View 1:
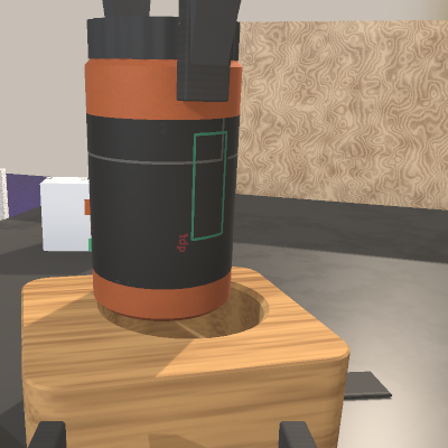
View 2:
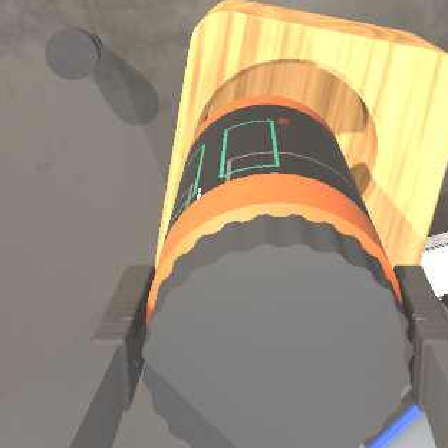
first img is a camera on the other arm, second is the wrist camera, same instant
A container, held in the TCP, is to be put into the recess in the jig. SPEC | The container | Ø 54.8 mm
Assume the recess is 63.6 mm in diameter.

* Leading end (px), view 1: (161, 293)
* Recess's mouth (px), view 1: (183, 301)
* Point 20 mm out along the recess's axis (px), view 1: (184, 253)
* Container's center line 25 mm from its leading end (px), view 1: (162, 234)
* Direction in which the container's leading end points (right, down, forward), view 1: [-0.01, 0.94, 0.35]
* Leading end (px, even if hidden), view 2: (264, 168)
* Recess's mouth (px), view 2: (288, 152)
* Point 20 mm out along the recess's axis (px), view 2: (291, 173)
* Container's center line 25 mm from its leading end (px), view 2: (266, 198)
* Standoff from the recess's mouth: 1.2 mm
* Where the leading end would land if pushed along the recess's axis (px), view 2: (264, 167)
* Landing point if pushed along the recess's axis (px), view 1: (161, 296)
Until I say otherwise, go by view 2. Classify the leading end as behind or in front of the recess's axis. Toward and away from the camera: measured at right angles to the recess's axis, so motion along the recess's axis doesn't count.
Behind
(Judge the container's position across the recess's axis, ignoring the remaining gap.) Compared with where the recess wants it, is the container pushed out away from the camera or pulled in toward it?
Pushed out
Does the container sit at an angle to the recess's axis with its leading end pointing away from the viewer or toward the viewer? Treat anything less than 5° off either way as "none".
none
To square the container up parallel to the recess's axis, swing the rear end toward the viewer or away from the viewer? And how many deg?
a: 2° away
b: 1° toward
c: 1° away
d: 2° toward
d
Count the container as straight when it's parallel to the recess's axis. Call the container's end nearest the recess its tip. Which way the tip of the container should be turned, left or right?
It should be turned to the right.
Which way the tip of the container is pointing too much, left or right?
It points too much to the left.
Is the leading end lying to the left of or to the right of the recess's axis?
Left
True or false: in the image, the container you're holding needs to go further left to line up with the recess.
False
